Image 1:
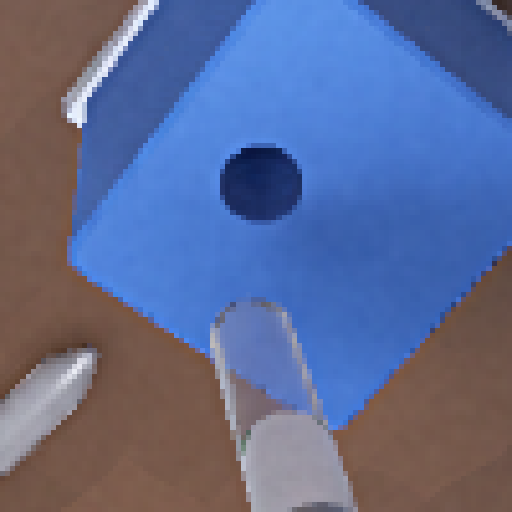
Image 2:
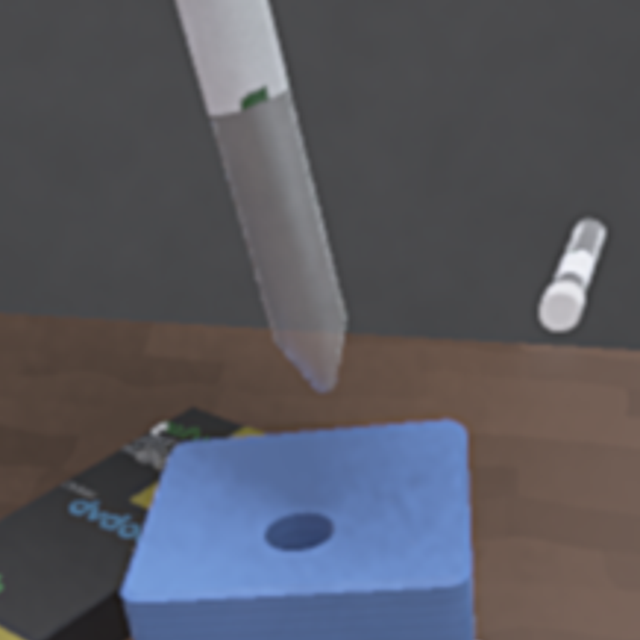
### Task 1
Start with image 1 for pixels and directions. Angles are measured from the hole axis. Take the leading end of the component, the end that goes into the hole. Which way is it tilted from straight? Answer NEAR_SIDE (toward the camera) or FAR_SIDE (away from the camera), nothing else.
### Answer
FAR_SIDE
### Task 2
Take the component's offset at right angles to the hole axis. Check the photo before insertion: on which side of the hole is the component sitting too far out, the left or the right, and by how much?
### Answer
The left, 3 mm
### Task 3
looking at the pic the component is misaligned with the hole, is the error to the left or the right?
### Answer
to the left
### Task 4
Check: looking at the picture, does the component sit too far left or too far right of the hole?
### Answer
Too far left
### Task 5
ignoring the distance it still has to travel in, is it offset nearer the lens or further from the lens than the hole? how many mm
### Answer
further from the lens, 6 mm
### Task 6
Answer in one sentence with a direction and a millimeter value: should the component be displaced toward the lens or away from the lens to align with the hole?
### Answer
It should be displaced 6 mm toward the lens.
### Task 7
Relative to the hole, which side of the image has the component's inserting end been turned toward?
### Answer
Left
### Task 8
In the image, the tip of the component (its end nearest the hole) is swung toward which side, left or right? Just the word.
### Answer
left
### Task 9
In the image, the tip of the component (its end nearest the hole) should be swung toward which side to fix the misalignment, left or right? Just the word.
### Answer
right
